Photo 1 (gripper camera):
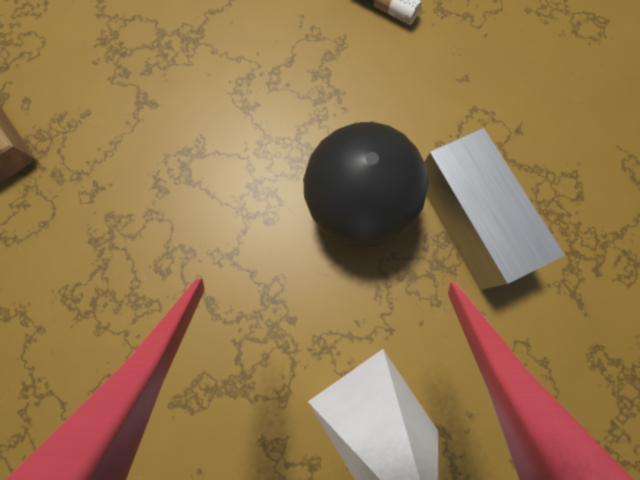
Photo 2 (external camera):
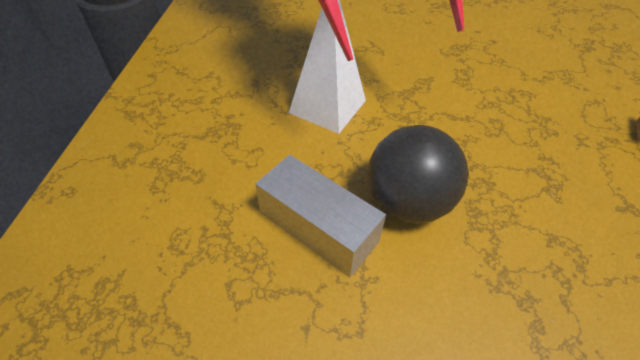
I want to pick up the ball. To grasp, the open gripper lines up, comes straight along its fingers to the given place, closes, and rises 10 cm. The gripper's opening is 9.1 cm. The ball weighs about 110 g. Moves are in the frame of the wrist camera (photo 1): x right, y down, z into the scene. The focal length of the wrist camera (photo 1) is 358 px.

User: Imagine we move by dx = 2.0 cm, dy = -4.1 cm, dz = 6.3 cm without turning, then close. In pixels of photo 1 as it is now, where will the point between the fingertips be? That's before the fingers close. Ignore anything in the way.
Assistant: (361, 196)

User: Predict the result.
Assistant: It's held firmly, and lifts cleanly.

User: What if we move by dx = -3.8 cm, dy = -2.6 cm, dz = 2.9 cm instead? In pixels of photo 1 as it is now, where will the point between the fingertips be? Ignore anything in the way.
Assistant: (239, 219)

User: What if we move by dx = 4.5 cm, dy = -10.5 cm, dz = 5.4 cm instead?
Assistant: (410, 71)
